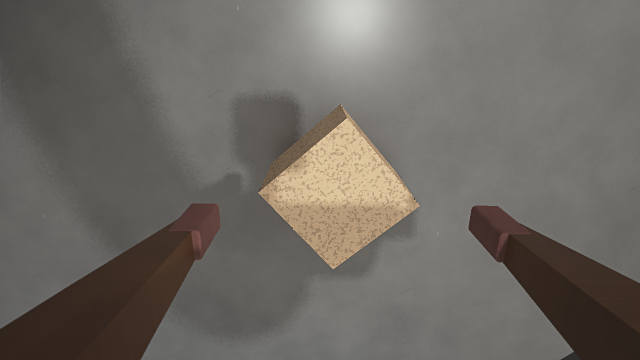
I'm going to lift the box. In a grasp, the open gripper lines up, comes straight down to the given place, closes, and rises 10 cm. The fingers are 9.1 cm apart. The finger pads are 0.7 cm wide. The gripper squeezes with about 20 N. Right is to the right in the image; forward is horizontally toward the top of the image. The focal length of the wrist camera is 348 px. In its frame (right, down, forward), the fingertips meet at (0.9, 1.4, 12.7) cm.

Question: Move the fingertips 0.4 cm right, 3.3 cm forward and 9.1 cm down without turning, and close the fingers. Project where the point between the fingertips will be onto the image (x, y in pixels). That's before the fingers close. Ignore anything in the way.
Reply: (342, 98)

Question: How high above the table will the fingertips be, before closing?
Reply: 3.6 cm

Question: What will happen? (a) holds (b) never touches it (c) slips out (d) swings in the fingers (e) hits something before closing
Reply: b

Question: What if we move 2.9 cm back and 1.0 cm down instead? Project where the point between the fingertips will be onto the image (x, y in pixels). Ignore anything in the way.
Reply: (341, 271)

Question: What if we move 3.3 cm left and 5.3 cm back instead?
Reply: (261, 333)
